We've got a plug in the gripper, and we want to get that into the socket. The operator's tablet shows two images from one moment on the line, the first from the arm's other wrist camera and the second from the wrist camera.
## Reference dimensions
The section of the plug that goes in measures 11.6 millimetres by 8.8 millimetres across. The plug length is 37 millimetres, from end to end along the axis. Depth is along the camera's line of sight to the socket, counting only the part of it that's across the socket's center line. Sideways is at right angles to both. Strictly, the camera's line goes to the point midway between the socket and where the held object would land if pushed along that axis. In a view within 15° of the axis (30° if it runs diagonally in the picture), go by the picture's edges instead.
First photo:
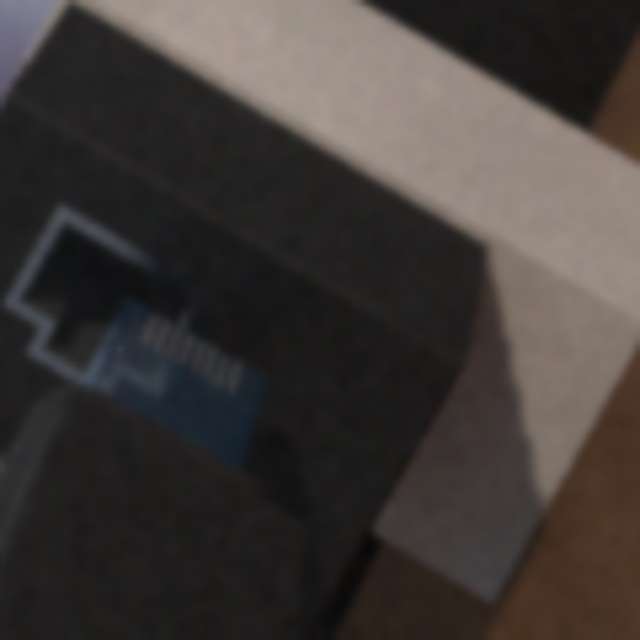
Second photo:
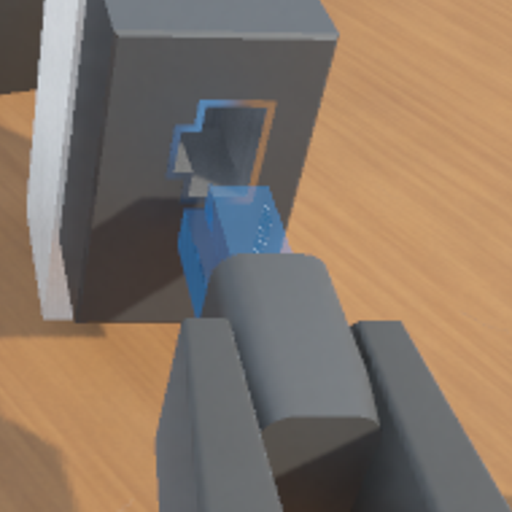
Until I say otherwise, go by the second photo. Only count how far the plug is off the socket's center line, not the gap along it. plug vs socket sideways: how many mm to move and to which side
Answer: 3 mm, right
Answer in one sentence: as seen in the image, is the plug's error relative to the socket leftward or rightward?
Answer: Its error is leftward.
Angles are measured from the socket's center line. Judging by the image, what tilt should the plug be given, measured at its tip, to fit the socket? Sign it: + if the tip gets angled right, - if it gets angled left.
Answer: -2°
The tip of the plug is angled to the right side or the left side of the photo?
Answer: It is angled to the right side.
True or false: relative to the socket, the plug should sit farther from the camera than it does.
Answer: False
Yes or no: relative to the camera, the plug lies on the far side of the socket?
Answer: Yes
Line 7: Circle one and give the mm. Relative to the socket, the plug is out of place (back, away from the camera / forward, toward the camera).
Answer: Back, away from the camera, 6 mm
